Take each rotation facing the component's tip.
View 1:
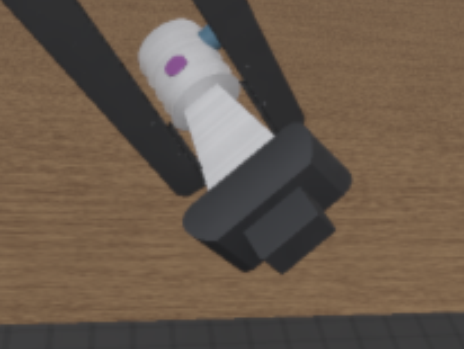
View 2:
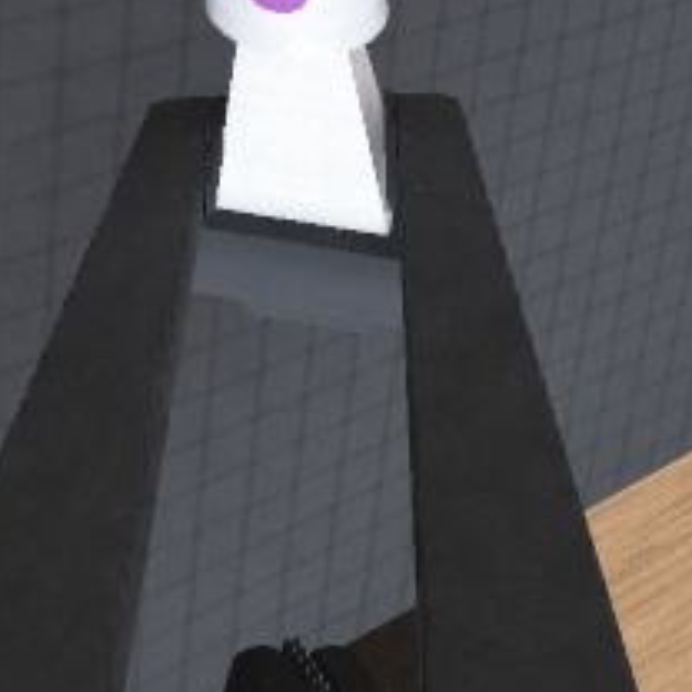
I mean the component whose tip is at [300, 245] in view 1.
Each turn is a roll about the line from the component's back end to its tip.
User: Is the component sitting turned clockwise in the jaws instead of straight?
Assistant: No
